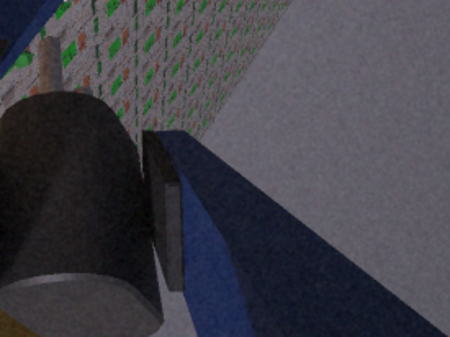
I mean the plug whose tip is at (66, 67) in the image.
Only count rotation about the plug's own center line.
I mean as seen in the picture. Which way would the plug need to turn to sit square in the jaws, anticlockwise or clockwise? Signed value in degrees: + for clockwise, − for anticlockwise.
21
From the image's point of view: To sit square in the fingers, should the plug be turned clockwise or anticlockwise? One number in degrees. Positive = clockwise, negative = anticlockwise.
21
